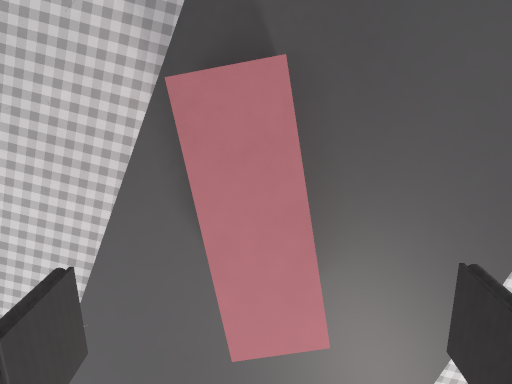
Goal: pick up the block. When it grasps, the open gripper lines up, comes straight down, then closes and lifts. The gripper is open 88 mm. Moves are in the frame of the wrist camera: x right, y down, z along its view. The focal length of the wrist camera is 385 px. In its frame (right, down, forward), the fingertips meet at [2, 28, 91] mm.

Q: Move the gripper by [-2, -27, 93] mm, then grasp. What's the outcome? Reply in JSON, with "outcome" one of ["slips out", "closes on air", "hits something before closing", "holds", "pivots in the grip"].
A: {"outcome": "holds"}

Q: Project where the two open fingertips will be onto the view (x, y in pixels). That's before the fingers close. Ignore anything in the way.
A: [166, 196] and [349, 193]

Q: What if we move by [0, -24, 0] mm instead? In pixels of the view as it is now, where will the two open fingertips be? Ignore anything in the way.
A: [81, 211] and [452, 206]

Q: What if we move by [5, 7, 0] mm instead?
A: [103, 338] and [474, 336]

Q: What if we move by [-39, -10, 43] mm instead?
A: [27, 244] and [277, 241]

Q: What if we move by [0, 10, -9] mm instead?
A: [62, 372] and [474, 371]

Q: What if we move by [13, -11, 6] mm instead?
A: [141, 261] and [490, 258]

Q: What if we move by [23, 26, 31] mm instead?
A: [198, 363] and [475, 362]
